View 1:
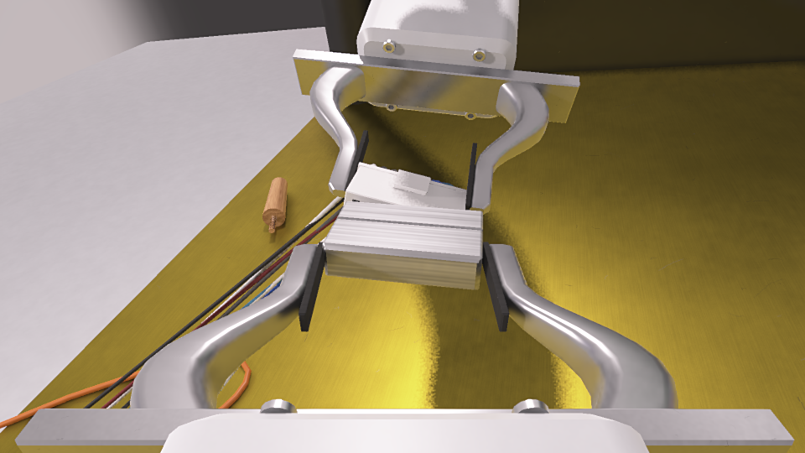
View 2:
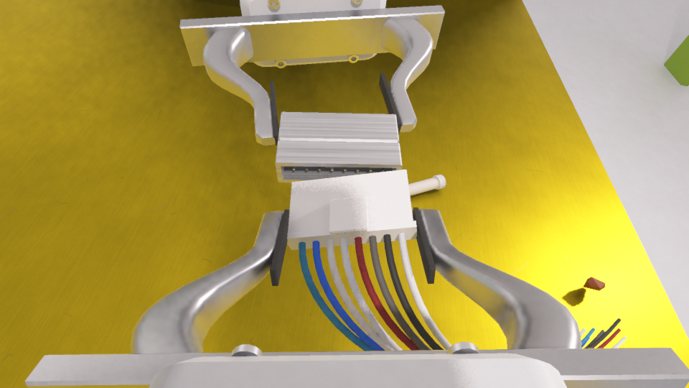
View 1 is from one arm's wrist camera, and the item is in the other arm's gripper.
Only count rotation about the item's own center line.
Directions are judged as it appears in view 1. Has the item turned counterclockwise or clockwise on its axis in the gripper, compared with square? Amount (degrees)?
Clockwise, 8.3°
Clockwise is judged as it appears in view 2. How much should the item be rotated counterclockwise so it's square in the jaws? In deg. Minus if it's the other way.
-8.3
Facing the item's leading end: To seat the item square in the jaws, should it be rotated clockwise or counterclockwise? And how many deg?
Counterclockwise, 8.3°
